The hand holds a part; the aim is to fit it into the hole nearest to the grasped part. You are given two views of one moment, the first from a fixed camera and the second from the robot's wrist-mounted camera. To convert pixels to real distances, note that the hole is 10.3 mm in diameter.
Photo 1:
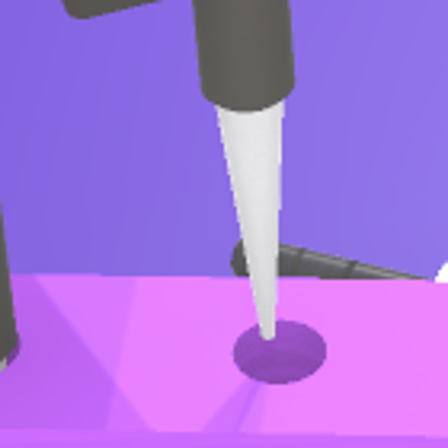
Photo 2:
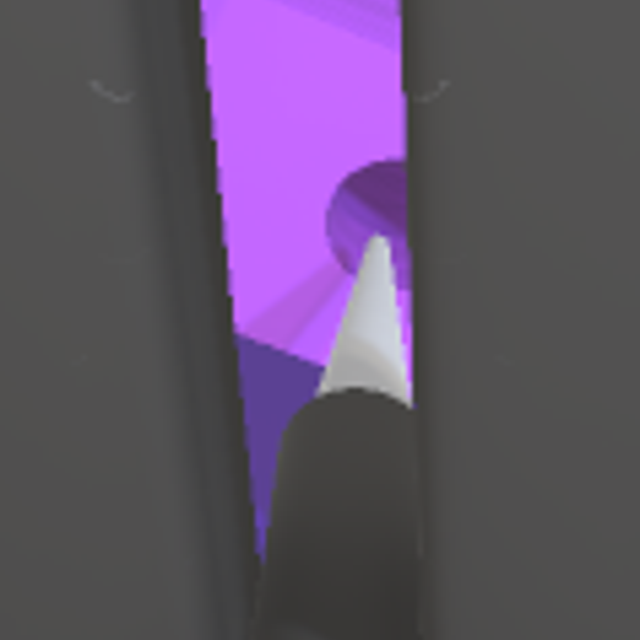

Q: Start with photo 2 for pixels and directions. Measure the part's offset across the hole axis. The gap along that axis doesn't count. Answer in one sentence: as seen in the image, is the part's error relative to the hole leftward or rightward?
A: Its error is leftward.
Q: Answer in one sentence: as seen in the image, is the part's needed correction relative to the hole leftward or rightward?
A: Its needed correction is rightward.
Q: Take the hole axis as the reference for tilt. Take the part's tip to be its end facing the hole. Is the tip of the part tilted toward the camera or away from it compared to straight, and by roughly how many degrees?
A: Away from the camera, 4°
